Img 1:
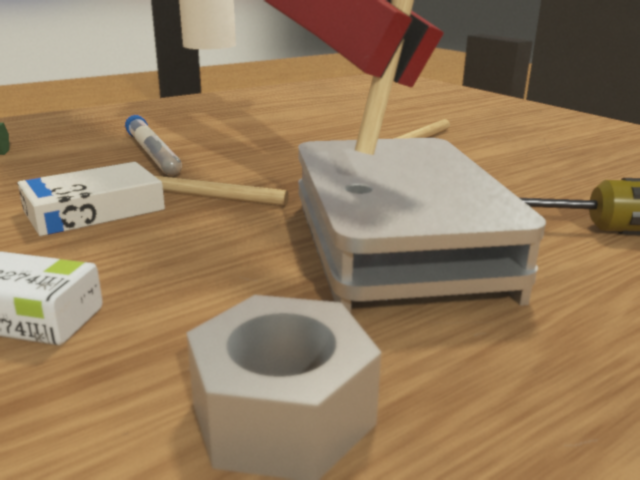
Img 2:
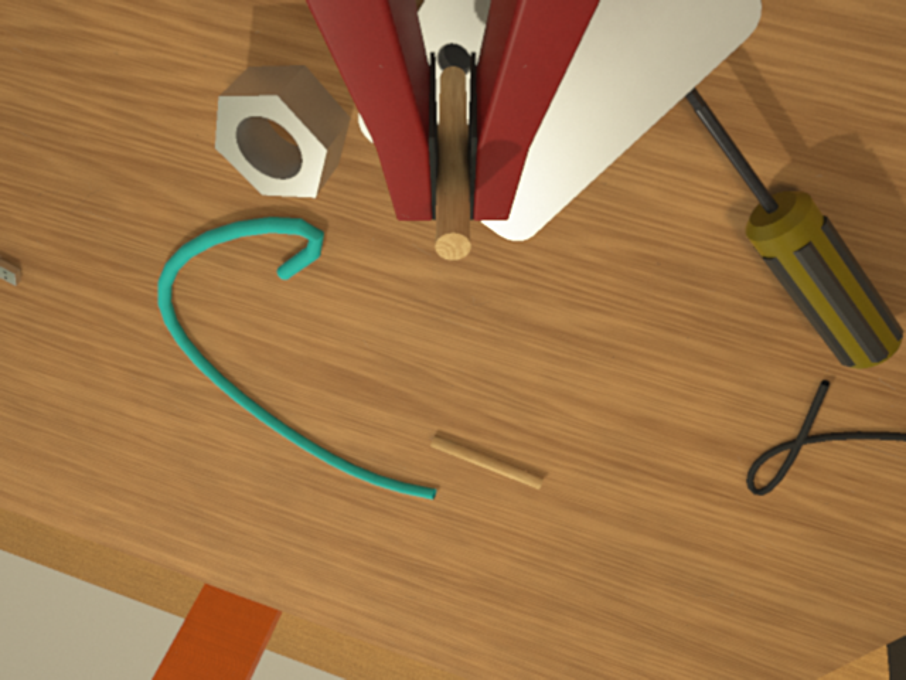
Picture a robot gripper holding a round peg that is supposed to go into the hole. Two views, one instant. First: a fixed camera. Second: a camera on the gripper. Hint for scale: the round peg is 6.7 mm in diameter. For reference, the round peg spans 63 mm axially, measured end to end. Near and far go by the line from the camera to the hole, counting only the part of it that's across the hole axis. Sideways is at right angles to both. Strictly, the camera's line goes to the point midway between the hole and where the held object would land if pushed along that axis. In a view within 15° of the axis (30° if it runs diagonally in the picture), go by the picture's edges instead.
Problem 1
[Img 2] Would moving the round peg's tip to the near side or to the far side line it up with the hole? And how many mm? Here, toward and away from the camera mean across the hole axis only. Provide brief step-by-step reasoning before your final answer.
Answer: Img 2: leading end at (453, 79), hole at (454, 61)
Img 1: leading end at (364, 152), hole at (358, 188)
Let g be the gap along the axis, d the offset away from img 2's camera, and s the offset to the right in img 2
s ≈ 2.2 mm
In img 2 it looks 3.7 mm out along the axis: 0.53 g + 0.85 d - 0.01 s = 3.7
In img 1 it looks 12.1 mm out along the axis: 0.94 g - 0.33 d + 0.09 s = 12.1
Solving: g = 11.6 mm, d = -2.9 mm
Final answer: 2.9 mm to the far side
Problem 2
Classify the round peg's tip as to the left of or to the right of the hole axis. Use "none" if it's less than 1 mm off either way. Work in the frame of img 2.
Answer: right
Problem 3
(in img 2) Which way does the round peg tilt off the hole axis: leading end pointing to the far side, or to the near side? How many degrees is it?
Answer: 9° to the far side
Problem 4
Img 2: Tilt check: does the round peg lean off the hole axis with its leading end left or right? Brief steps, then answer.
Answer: Leading end at (453, 79)
50 mm back along its center line: (453, 204)
If it were straight, that would be at (379, 199)
The difference has a component of 64.0 px right
At about 4.96 px/mm, that's 64.0 / 4.96 = 12.9 mm
Its back end leans asin(12.9 / 50) = 15° that way, so its leading end points left
Final answer: left
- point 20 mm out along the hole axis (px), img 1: (361, 130)
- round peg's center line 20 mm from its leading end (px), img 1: (379, 92)
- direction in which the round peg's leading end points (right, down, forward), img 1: [-0.23, 0.95, 0.21]
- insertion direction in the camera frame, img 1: [-0.01, 0.91, 0.41]
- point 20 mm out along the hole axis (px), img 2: (429, 99)
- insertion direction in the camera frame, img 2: [0.30, -0.72, 0.62]
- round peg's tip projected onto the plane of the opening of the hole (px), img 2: (466, 57)
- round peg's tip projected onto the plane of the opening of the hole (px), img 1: (362, 185)
